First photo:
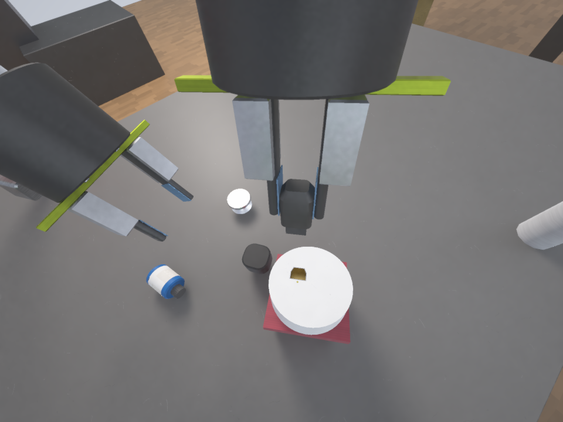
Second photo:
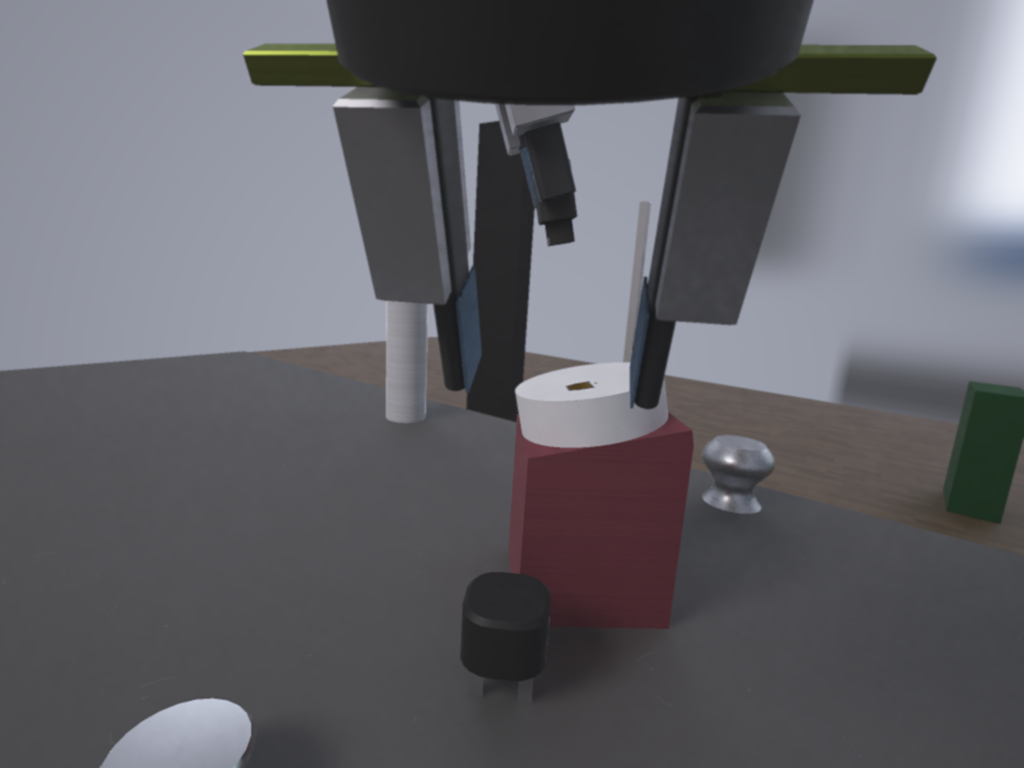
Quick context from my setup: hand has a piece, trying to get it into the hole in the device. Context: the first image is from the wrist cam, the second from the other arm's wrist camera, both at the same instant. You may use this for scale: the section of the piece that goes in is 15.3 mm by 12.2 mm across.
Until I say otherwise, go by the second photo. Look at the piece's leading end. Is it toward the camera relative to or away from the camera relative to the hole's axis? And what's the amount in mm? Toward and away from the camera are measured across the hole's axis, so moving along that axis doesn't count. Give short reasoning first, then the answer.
The second photo: tip at (560, 244), hole at (579, 386)
The first photo: tip at (296, 228), hole at (298, 273)
Let g be the gap along the axis, d the offset away from the second photo's camera, and s the offset to the right in the second photo
s ≈ 0.3 mm
In the second photo it looks 73.3 mm out along the axis: 0.97 g + 0.24 d = 73.3
In the first photo it looks -2.7 mm across the axis (right is positive): 0.98 d - 0.22 s = -2.7
Solving: g = 76.2 mm, d = -2.7 mm
Final answer: 2.7 mm toward
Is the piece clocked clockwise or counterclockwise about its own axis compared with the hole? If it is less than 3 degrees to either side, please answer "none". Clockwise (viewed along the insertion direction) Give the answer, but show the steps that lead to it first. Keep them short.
Across its tip, its midline runs from (549, 246) to (572, 242)
Matched to the hole, that would run from (549, 246) to (572, 242)
So it's rolled about 0°
Final answer: none
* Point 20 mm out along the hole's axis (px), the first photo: (298, 264)
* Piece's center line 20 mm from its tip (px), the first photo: (297, 211)
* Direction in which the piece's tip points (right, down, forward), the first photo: [0.04, 0.67, 0.74]
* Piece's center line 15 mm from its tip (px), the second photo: (556, 214)
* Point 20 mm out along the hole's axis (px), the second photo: (574, 350)
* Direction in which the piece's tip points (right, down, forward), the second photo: [0.16, 0.96, 0.21]
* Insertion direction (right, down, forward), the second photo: [0.16, 0.96, 0.21]
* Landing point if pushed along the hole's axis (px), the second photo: (580, 387)
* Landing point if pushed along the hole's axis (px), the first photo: (295, 273)
